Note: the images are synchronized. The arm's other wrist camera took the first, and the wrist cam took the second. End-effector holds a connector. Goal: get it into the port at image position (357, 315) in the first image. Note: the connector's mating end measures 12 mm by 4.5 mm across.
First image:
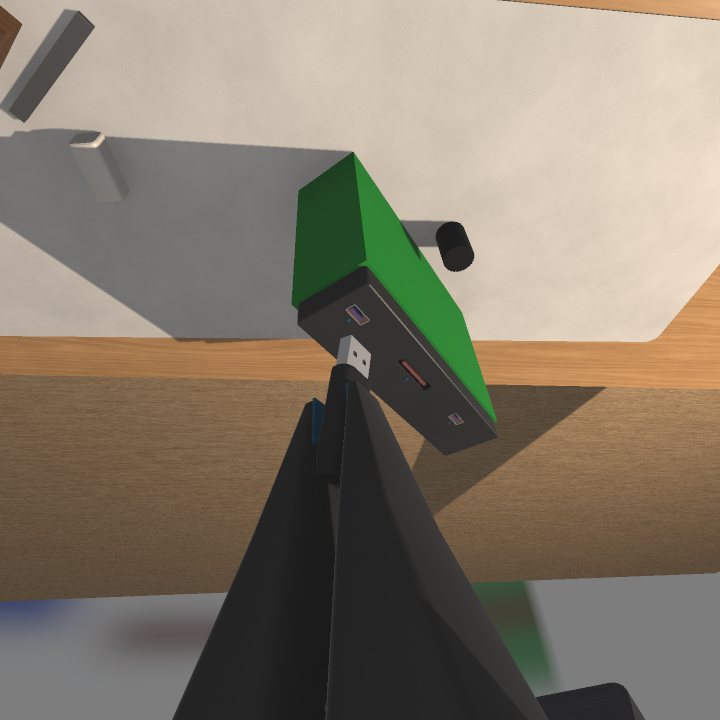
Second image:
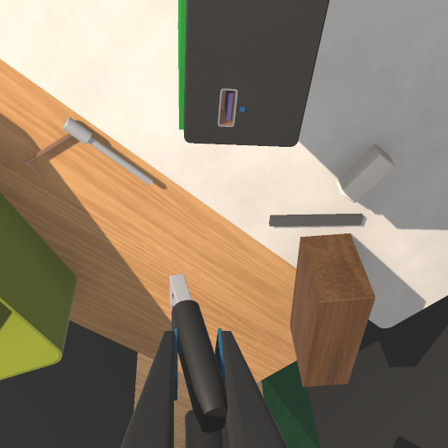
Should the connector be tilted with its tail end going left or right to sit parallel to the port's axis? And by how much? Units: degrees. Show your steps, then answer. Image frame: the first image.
Tip at (356, 346)
30 mm back along its center line: (344, 427)
If it were straight, that would be at (362, 421)
The difference has a component of 18.6 px left
At about 3.43 px/mm, that's 18.6 / 3.43 = 5.4 mm
Its tail end leans asin(5.4 / 30) = 10° that way, so its tip points right
=> 10° right
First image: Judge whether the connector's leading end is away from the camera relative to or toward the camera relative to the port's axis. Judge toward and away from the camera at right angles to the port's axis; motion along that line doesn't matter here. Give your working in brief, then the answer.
The first image: tip at (356, 346), port at (357, 315)
The second image: tip at (176, 287), port at (227, 108)
Let g be the gap along the axis, d the offset away from the first image's camera, and s the offset to the right in the first image
s ≈ -1.7 mm
In the first image it looks 10.2 mm out along the axis: 0.68 g + 0.73 d = 10.2
In the second image it looks 48.4 mm out along the axis: 0.44 g - 0.64 d - 0.64 s = 48.4
Solving: g = 54.3 mm, d = -36.6 mm
=> Toward
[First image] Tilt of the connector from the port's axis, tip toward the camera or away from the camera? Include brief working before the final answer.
If it were straight, the connector would be seen about 47° from end-on
It's seen about 53° from end-on
Its tail end leans 53 - 47 = 6° away from the camera, so its tip points toward the camera
=> Toward
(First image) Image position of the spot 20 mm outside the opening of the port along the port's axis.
(360, 345)
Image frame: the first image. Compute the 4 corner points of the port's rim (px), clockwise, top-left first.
(346, 309), (354, 305), (368, 320), (360, 324)
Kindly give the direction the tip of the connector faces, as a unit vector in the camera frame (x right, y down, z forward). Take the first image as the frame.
[0.11, -0.81, 0.57]
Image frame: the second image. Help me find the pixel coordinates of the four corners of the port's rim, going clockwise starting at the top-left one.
(222, 90), (236, 90), (232, 125), (219, 125)
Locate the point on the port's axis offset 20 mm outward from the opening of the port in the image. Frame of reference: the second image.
(232, 137)
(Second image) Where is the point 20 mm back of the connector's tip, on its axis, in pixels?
(190, 337)
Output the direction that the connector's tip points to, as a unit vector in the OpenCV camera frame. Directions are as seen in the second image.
[-0.26, -0.73, 0.63]
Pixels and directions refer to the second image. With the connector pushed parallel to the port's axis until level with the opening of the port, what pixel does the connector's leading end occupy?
(176, 187)
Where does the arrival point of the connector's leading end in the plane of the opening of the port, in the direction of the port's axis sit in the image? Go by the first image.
(348, 250)
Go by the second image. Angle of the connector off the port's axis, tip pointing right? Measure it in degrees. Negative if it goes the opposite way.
-12
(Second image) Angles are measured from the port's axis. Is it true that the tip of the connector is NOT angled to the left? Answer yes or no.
no
